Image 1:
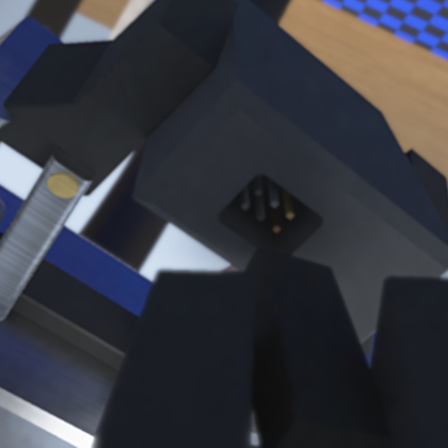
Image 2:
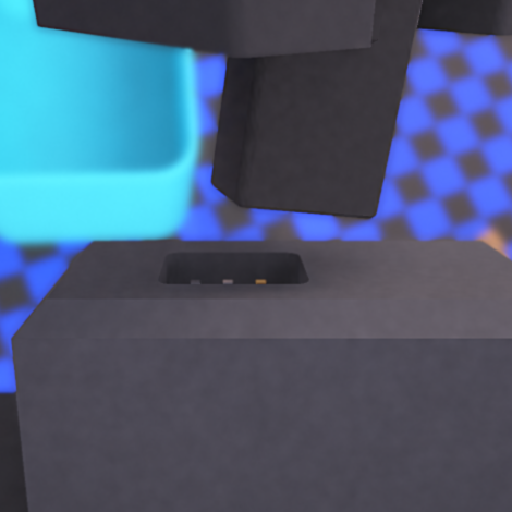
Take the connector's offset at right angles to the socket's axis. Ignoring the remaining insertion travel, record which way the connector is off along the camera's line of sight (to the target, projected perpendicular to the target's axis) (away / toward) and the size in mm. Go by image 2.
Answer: Toward, 2.7 mm
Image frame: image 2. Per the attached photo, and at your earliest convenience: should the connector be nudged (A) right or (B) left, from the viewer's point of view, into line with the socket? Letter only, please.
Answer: B
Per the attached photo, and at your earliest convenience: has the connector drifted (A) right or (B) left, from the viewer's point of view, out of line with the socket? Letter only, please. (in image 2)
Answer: A
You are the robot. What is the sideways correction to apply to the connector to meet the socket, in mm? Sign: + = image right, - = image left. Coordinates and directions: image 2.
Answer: -3.9 mm
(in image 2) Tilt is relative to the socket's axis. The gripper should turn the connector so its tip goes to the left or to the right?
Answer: So the tip goes to the right.
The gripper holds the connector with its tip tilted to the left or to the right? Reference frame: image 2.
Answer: The tip is tilted to the left.
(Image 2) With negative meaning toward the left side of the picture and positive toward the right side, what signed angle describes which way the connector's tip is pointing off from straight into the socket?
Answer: -8°
